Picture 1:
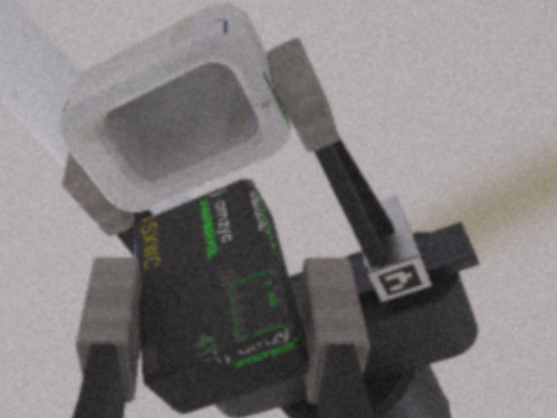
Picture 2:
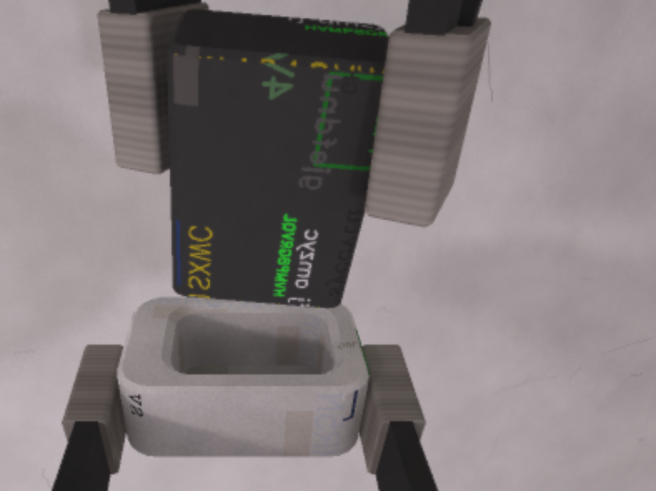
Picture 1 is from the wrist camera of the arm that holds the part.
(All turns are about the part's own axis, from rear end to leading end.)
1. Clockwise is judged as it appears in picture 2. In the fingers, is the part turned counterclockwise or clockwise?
Counterclockwise
